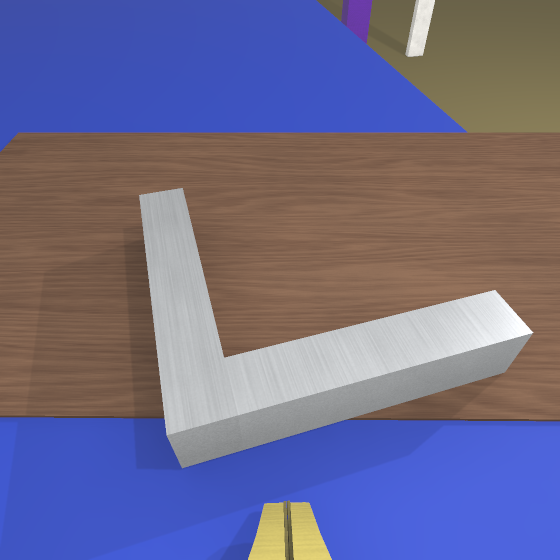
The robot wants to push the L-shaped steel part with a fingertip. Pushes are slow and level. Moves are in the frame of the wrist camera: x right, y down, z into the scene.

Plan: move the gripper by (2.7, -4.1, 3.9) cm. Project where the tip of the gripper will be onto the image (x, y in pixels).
(347, 365)

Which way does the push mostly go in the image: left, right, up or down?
up

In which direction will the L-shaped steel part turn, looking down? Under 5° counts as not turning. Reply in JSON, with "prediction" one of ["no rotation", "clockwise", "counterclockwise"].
{"prediction": "counterclockwise"}
